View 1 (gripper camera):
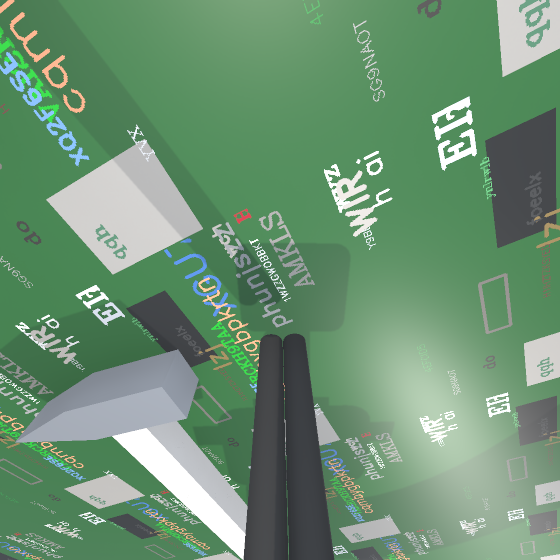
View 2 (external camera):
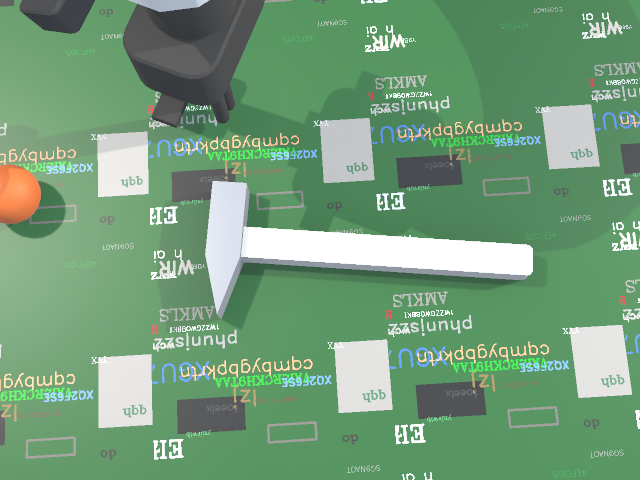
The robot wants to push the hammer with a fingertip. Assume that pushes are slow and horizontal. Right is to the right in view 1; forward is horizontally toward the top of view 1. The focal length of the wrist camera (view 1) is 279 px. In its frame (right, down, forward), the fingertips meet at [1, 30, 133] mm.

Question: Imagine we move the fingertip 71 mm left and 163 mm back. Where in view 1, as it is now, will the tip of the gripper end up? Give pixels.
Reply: [187, 506]

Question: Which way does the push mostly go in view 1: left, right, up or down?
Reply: down

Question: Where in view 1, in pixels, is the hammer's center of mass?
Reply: [133, 414]

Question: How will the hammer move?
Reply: It slides, and turns clockwise by about 20° (seen from above).
